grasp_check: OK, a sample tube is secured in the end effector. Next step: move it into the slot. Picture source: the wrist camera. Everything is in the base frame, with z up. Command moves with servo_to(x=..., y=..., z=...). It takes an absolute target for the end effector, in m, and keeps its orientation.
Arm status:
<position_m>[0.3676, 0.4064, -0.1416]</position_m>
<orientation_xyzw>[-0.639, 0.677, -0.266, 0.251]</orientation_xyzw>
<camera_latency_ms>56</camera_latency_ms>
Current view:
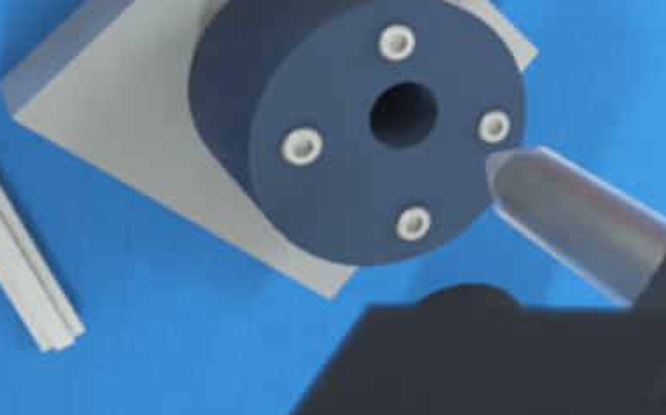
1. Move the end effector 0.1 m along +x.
servo_to(x=0.4676, y=0.4064, z=-0.1416)
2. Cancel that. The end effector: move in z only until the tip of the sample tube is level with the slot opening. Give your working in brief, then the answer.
Now at [0.3676, 0.4064, -0.1416]
Move by [0.0000, 0.0000, -0.0272]
x: 0.3676 + 0.0000 = 0.3676
y: 0.4064 + 0.0000 = 0.4064
z: -0.1416 - 0.0272 = -0.1688
Answer: servo_to(x=0.3676, y=0.4064, z=-0.1688)
